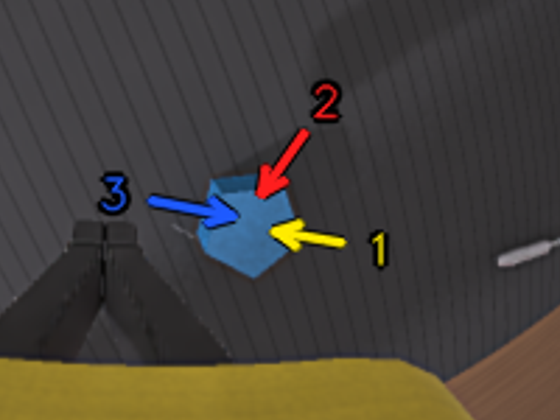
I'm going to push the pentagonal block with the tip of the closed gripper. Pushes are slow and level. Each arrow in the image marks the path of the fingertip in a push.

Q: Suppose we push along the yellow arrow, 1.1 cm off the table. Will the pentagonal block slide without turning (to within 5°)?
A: Yes

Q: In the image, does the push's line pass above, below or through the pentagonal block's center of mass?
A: Through it

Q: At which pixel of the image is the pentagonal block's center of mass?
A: [247, 222]

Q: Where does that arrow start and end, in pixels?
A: From [341, 242] to [275, 231]
